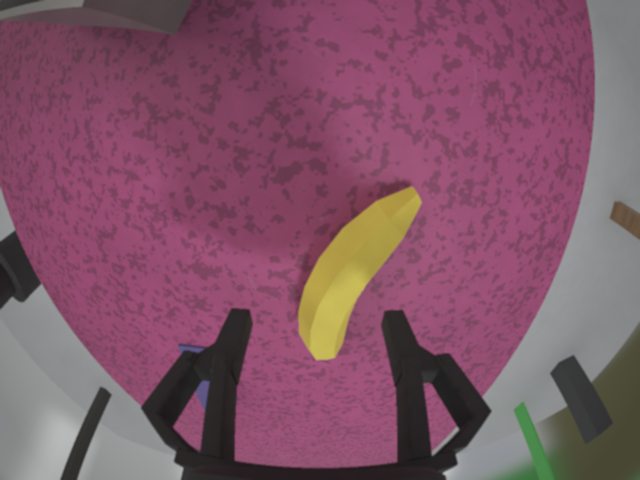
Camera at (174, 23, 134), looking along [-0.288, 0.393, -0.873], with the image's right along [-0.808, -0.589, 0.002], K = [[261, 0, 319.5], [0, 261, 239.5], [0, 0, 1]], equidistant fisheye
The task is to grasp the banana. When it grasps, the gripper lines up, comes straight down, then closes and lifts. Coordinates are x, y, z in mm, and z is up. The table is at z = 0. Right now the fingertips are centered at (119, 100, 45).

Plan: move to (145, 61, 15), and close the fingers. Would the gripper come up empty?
Yes.
